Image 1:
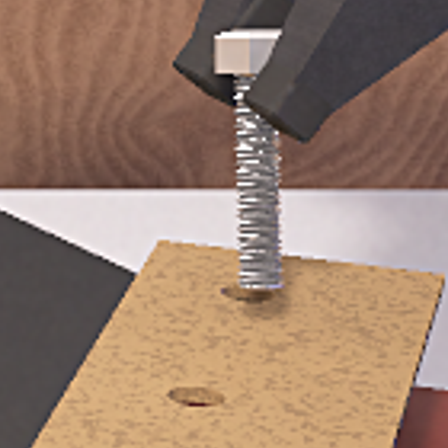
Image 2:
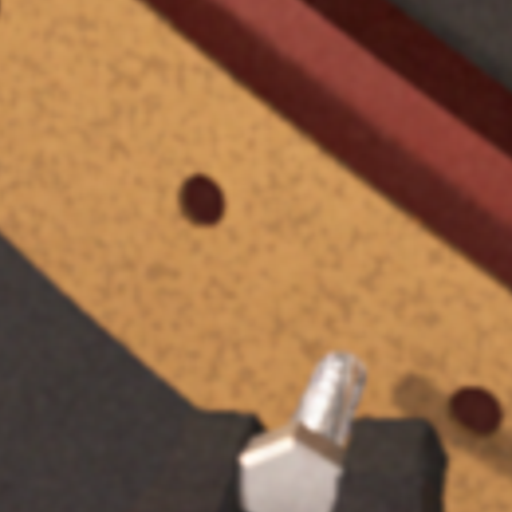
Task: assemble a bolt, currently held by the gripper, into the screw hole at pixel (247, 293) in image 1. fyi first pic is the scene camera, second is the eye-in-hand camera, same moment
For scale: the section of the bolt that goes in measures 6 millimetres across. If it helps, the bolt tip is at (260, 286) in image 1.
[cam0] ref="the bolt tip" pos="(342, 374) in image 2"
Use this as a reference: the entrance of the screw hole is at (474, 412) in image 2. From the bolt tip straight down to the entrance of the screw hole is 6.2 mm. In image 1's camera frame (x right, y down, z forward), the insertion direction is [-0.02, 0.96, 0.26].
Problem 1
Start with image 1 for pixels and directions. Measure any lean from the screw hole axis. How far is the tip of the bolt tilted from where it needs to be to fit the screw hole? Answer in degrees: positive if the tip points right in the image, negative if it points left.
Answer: +5°
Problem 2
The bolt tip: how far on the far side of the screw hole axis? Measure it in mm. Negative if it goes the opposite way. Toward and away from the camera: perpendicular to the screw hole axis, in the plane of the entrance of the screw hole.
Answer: -15.5
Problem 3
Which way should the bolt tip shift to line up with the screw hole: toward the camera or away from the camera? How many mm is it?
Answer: 15.5 mm away
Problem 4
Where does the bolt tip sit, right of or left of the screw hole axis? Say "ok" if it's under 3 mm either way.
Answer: ok
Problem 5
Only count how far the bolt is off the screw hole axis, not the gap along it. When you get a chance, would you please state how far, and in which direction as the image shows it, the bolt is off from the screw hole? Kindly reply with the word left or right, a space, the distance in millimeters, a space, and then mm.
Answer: right 1.6 mm
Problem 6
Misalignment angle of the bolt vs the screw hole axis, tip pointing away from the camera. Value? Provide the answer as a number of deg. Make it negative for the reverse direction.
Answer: -10
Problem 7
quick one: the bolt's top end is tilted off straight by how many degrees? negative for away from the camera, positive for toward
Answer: -10°
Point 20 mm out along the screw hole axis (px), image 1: (259, 151)
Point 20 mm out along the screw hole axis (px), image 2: (429, 478)
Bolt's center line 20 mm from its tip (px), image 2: (314, 438)
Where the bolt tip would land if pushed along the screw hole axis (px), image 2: (359, 358)
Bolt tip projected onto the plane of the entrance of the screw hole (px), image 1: (256, 331)
